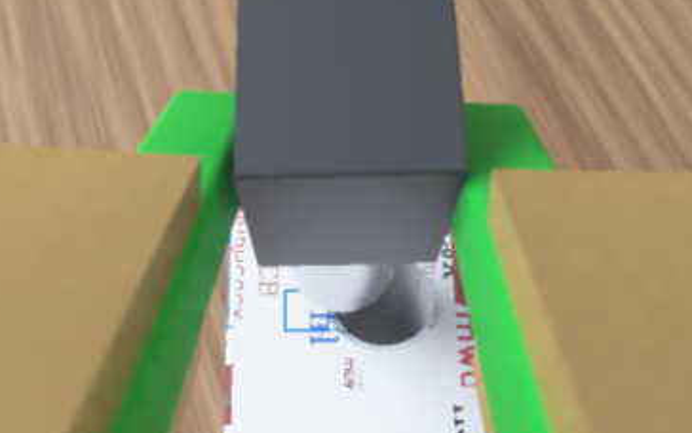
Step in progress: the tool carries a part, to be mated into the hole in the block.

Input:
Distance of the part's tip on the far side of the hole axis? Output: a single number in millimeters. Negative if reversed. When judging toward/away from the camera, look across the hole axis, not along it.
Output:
0

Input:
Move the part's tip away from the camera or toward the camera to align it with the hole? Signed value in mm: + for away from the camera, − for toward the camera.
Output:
0

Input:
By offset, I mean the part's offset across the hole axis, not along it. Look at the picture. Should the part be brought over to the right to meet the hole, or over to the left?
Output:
right

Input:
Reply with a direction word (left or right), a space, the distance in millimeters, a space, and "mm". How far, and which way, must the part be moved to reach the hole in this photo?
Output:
right 9 mm

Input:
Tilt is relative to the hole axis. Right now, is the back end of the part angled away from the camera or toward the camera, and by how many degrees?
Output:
Toward the camera, 9.0 degrees

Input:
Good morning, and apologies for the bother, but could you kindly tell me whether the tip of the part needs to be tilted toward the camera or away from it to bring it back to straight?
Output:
Toward

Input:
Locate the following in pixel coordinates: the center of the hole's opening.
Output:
(384, 294)

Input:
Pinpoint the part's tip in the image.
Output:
(342, 262)

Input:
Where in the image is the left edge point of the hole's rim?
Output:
(333, 290)

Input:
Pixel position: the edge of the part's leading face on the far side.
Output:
(346, 220)

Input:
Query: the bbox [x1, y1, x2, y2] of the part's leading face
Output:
[297, 220, 387, 306]

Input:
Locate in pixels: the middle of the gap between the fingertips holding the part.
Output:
(347, 136)

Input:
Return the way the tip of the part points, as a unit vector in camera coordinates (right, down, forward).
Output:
[0.03, 0.48, 0.87]

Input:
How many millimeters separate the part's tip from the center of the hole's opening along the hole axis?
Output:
14 mm

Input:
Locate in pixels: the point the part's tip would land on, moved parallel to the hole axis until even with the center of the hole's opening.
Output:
(340, 289)

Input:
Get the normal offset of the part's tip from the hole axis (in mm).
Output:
9 mm
